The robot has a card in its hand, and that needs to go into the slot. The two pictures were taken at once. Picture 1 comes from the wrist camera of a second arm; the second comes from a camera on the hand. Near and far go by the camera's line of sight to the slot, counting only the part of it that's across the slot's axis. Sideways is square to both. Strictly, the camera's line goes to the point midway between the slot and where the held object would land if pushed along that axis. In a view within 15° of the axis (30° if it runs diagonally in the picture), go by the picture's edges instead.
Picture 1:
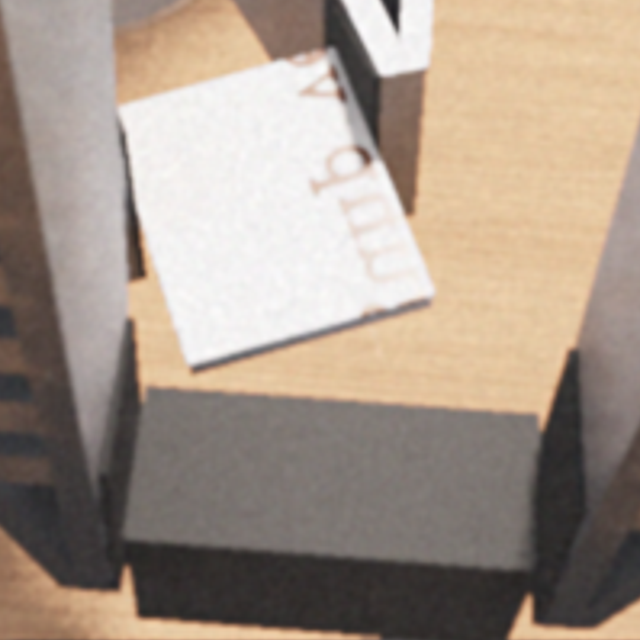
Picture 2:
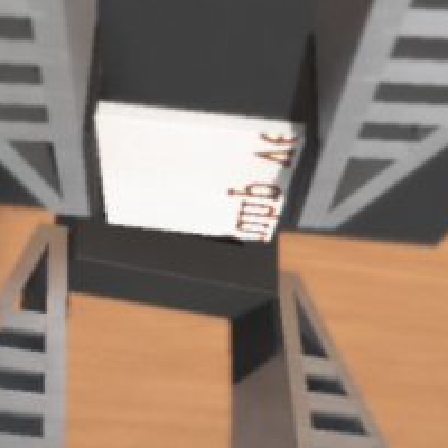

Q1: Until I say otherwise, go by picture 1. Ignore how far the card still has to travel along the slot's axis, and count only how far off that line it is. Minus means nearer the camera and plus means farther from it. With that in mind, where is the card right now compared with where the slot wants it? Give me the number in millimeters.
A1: -4.4 mm
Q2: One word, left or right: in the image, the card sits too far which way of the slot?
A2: left
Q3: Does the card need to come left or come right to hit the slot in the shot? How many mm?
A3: Right, 1.7 mm
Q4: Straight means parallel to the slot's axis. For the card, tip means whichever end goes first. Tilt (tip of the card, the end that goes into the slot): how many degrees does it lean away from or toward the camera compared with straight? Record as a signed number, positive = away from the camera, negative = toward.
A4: 2°
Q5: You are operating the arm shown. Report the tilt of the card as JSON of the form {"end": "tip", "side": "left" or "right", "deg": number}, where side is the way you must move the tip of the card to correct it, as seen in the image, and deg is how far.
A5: {"end": "tip", "side": "left", "deg": 21}
